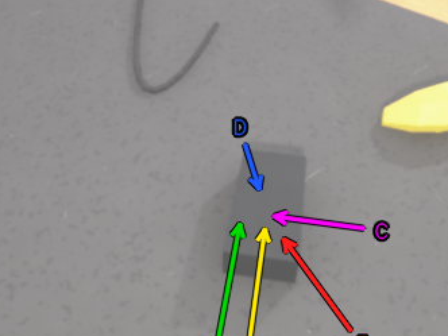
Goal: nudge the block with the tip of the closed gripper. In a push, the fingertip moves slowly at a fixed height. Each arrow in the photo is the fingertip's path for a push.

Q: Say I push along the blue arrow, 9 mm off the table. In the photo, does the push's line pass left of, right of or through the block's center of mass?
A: Through it

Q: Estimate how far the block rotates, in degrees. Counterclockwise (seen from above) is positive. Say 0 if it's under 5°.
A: 0
